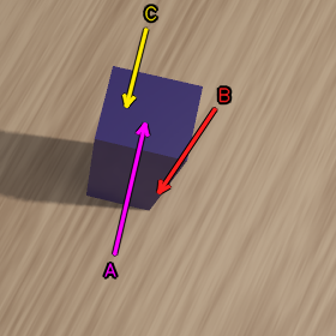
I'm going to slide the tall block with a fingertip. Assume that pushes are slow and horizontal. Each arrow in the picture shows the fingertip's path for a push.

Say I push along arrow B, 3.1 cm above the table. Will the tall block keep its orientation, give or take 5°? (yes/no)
no
